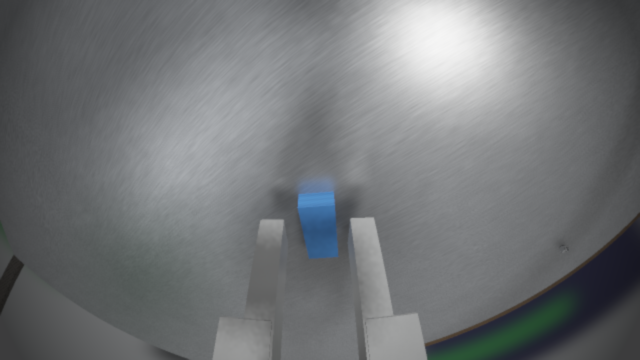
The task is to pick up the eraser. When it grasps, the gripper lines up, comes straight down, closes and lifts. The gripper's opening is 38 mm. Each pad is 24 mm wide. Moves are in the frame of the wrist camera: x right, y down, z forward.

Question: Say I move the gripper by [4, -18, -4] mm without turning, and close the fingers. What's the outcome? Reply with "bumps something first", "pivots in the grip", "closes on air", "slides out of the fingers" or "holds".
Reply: holds

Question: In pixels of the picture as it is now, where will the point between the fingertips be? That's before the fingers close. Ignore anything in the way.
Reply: [324, 202]

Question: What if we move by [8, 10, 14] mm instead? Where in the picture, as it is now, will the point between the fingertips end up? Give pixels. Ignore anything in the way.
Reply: [329, 242]
